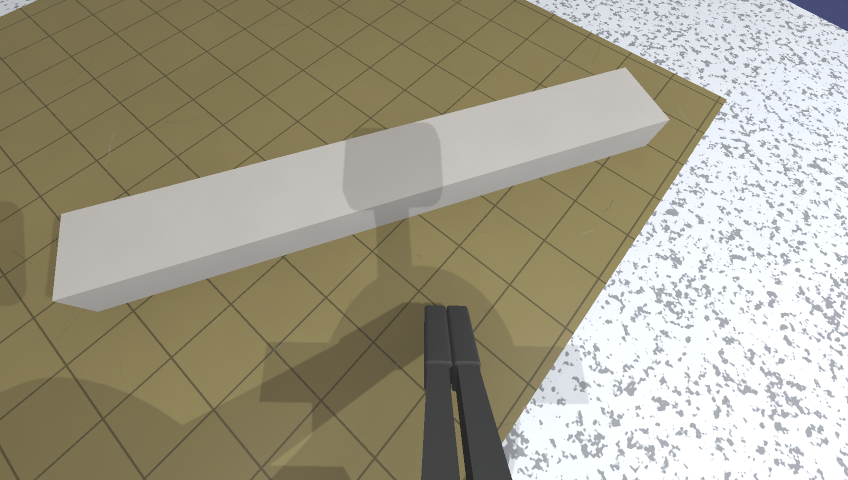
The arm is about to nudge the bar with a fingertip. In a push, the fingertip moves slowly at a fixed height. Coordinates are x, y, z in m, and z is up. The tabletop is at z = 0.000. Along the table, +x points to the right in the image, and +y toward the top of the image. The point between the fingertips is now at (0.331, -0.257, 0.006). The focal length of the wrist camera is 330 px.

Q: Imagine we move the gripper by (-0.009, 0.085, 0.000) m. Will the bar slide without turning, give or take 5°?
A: No

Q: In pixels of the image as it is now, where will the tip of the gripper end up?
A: (422, 148)

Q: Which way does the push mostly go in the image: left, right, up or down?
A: up

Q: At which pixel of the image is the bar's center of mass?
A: (392, 175)

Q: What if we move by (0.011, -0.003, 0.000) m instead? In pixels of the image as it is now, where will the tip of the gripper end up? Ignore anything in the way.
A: (474, 326)

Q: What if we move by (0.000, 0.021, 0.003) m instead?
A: (444, 266)
